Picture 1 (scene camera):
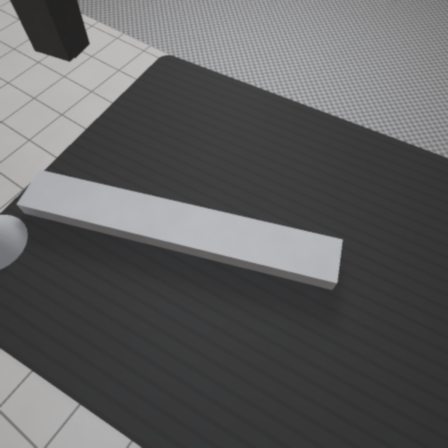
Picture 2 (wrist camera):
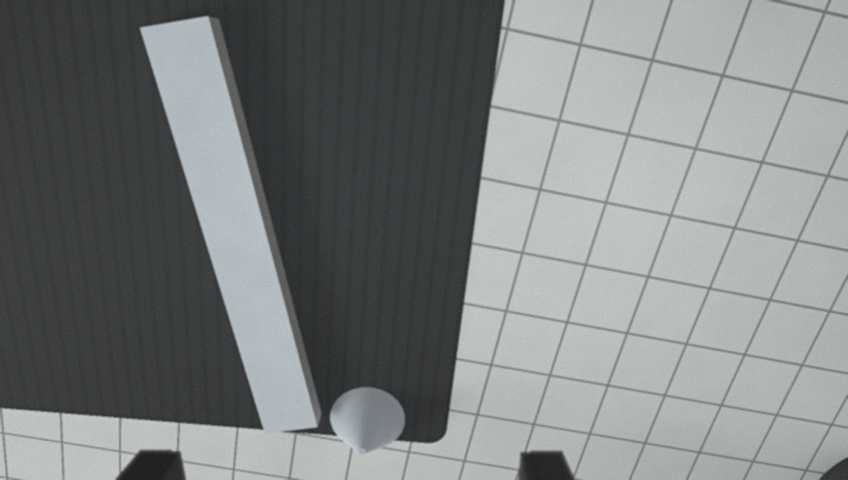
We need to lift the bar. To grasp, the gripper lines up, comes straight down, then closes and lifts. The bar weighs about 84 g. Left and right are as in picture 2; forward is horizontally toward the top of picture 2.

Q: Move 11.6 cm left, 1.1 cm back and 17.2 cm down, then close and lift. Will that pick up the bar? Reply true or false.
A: false
